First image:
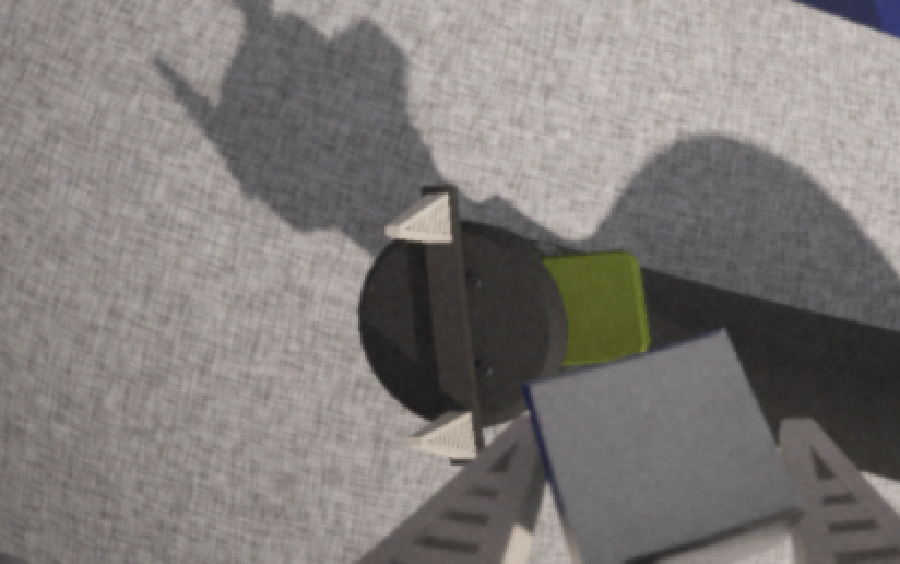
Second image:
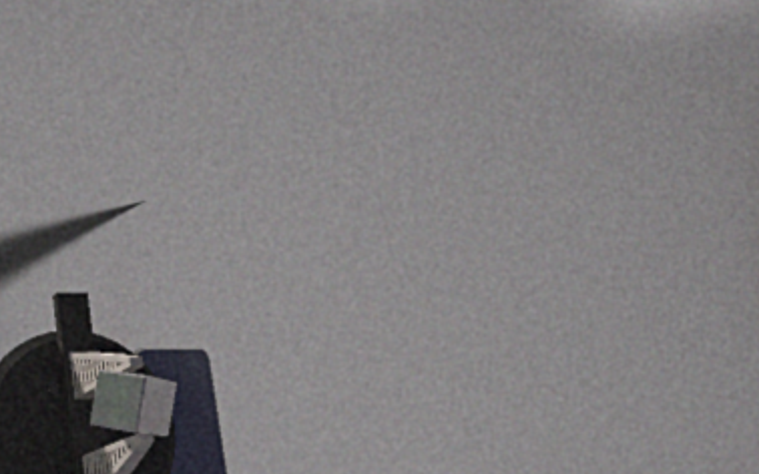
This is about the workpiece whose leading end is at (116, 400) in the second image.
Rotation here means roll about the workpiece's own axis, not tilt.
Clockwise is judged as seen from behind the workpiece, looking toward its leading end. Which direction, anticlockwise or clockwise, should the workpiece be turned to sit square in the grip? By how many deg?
19 degrees clockwise
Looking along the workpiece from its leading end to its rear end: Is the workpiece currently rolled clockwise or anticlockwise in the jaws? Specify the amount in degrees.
19 degrees clockwise
